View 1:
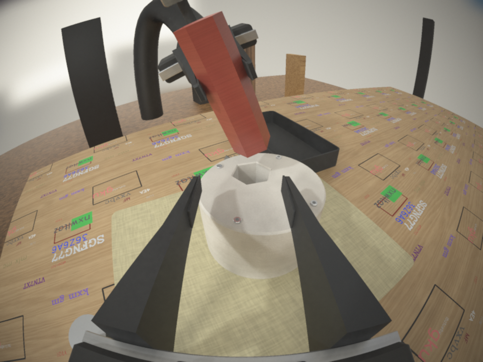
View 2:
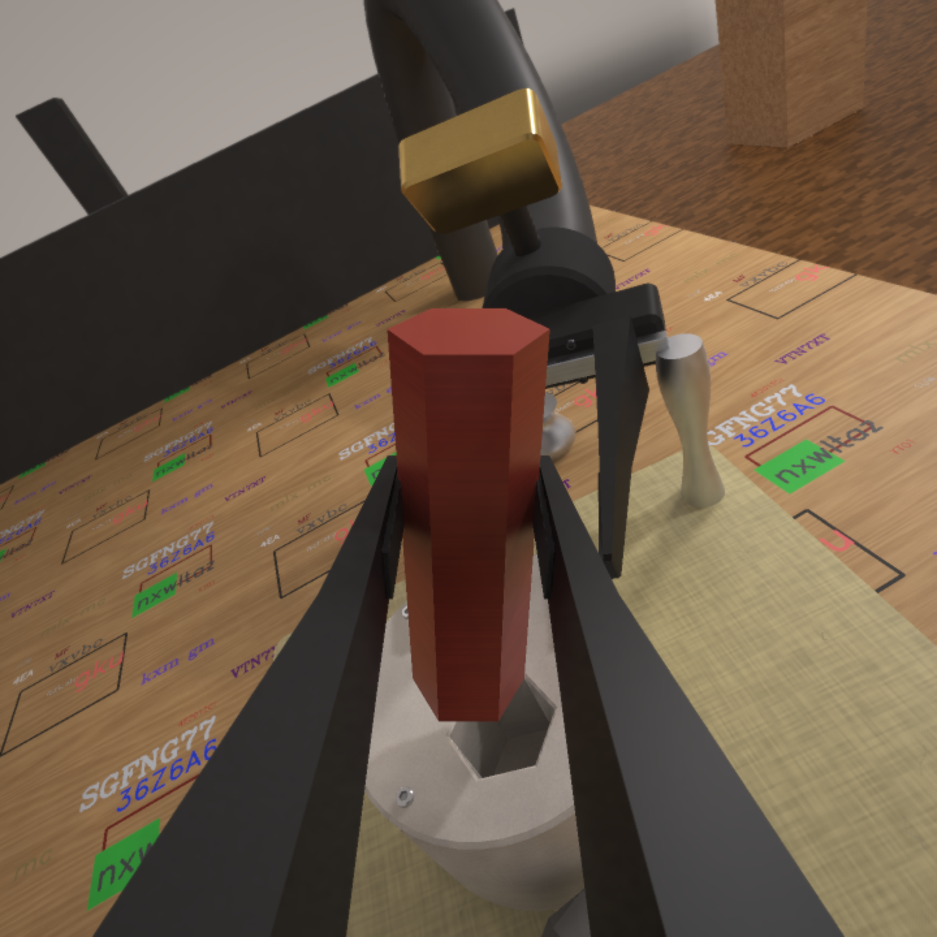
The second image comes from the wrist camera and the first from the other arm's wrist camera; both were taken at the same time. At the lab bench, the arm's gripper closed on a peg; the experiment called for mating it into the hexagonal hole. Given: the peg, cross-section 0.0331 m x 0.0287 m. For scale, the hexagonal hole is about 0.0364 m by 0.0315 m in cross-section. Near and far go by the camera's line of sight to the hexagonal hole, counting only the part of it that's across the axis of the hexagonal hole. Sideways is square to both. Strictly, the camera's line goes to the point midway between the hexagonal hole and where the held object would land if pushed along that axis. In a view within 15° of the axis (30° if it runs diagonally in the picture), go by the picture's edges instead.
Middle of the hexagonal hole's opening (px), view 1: (251, 172)
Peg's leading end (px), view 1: (252, 143)
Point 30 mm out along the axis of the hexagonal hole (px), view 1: (251, 142)
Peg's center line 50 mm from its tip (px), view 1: (230, 93)
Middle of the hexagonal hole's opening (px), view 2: (500, 721)
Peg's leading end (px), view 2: (468, 678)
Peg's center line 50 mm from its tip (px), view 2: (468, 546)
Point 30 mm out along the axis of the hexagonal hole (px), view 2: (468, 673)
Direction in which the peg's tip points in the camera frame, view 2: [0.00, 0.85, 0.52]
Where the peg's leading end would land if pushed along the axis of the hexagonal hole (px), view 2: (498, 723)
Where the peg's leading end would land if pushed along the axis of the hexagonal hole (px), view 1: (252, 171)

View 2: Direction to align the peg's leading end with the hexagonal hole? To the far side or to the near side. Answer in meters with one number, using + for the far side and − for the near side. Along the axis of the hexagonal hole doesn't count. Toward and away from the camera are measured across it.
0.0002

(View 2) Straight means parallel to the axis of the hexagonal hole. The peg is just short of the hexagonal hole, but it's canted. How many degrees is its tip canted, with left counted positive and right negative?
+21°

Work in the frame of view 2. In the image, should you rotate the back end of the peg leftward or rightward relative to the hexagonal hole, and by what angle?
Leftward, 21°

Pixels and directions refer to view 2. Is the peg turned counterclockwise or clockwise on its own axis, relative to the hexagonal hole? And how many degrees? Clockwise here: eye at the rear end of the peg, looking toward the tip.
Clockwise, 2°

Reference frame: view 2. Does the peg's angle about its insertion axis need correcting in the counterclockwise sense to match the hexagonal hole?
Yes.
